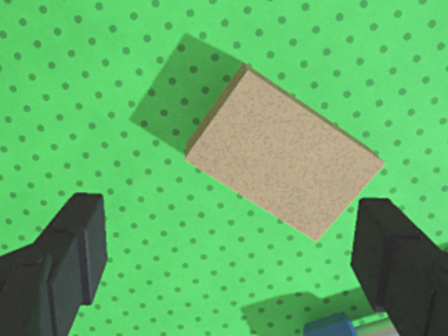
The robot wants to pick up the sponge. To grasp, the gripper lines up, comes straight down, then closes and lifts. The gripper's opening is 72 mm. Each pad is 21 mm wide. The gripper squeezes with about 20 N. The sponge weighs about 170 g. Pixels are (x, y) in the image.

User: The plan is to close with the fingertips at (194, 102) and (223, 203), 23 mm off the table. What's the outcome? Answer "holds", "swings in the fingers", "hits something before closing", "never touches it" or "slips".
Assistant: slips
